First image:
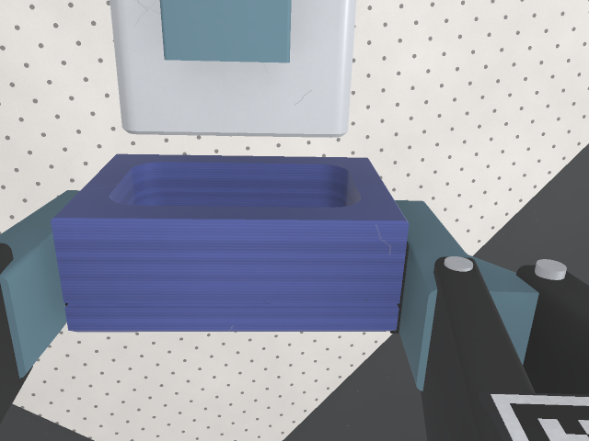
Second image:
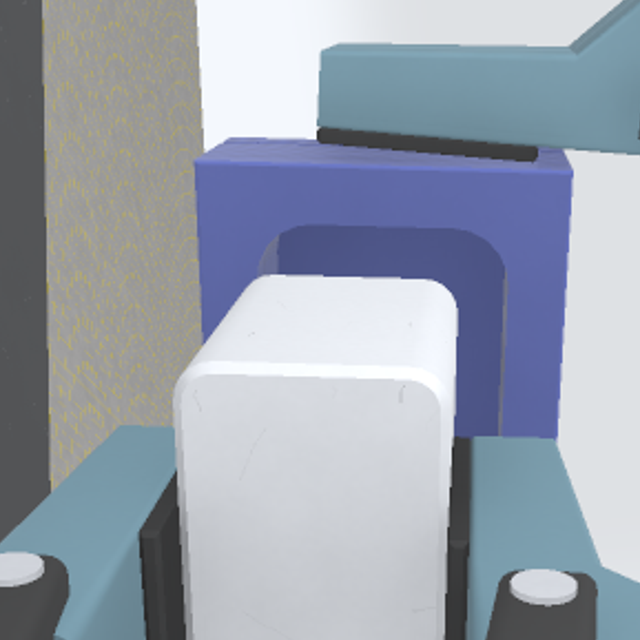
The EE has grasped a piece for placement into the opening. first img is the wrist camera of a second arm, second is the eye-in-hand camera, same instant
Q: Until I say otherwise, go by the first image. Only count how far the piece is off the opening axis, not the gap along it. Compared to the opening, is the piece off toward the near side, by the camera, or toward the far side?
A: Toward the far side, 2.6 mm.
